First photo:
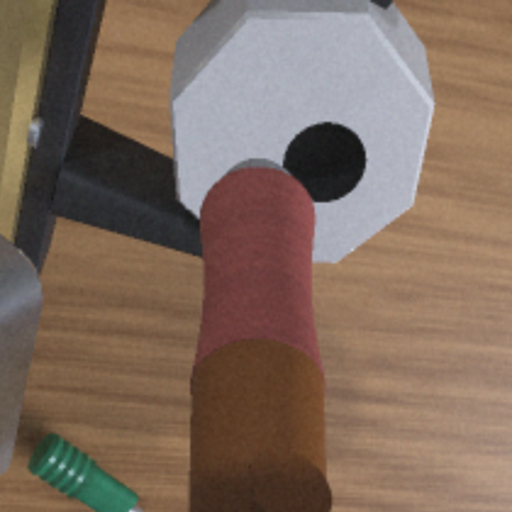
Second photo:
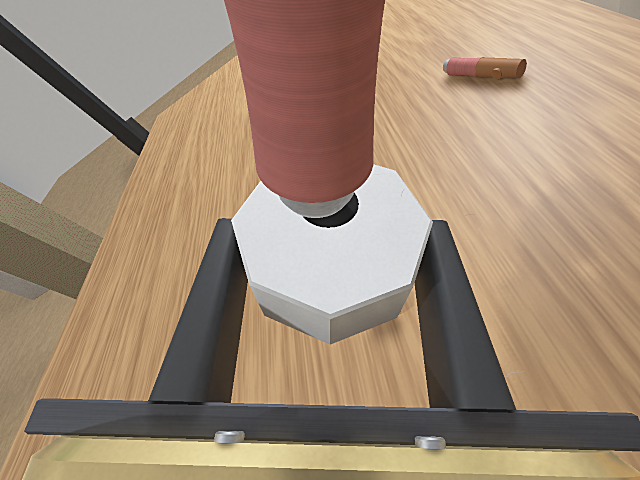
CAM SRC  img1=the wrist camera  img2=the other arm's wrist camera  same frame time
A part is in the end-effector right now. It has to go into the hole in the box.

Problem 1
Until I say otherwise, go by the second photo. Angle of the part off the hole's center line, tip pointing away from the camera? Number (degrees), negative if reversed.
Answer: -1
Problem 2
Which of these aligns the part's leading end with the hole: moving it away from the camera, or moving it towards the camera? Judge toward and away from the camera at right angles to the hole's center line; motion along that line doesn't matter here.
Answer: Away
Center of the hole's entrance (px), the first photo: [324, 164]
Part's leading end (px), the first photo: [257, 192]
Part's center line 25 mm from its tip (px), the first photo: [257, 301]
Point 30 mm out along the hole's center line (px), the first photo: [329, 277]
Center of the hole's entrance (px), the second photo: [328, 203]
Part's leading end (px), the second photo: [316, 192]
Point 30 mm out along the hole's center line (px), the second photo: [328, 85]
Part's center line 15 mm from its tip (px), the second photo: [311, 114]
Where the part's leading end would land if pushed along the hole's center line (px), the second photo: [319, 250]
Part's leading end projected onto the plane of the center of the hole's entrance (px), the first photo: [258, 123]
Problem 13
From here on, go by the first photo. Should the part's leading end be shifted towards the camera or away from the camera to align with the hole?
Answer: Away
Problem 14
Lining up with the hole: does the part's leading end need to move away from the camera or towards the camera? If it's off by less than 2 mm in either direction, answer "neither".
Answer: Away
